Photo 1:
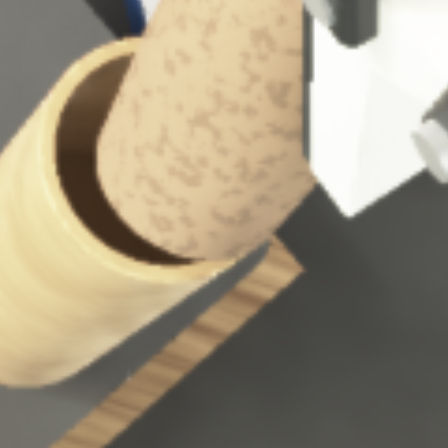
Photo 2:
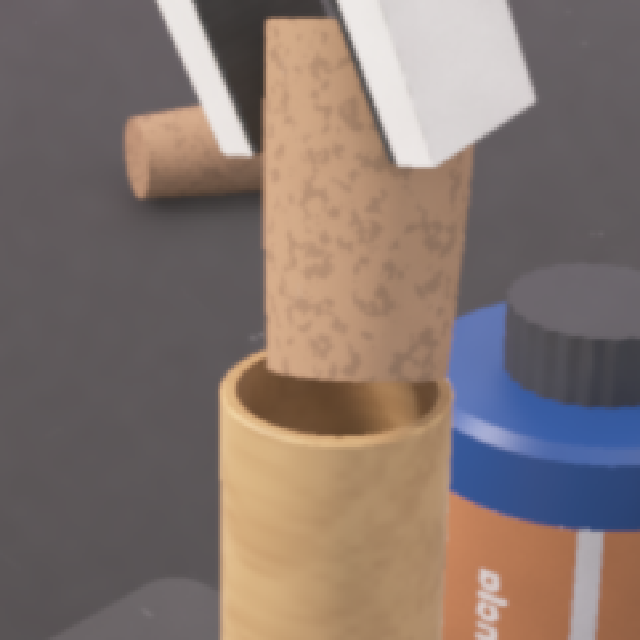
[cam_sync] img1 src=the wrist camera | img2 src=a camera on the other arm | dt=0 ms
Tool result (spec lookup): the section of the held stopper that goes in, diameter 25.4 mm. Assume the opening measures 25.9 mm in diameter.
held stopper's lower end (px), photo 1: (190, 176)
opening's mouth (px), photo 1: (163, 157)
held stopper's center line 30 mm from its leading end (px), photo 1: (294, 12)
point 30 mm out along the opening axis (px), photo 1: (248, 77)
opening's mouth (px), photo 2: (337, 388)
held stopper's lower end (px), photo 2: (357, 371)
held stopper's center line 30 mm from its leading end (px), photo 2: (369, 130)
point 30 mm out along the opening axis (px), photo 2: (342, 167)
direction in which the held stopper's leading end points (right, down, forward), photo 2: [-0.05, 1.00, 0.07]
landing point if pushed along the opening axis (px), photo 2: (356, 399)
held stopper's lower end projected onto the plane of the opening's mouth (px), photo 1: (180, 185)
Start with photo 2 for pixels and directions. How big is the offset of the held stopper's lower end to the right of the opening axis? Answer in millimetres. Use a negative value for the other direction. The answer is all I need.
2.4
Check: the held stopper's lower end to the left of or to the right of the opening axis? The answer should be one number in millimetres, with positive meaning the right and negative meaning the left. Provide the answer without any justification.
2.4
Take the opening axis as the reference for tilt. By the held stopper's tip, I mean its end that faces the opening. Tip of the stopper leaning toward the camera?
Yes
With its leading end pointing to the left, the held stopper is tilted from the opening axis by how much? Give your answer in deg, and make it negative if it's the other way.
1
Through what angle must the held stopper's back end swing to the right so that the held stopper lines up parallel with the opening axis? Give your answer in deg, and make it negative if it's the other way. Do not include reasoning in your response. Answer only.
-1
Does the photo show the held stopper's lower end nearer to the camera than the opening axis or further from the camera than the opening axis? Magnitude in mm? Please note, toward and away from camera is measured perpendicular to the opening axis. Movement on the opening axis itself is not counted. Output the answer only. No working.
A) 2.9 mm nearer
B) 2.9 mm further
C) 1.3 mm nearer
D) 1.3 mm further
A
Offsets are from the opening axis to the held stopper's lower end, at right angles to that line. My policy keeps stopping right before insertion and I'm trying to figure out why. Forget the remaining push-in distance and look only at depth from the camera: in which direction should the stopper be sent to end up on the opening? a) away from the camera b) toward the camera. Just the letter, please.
a
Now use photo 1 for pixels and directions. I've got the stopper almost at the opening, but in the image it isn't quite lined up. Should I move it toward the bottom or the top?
top
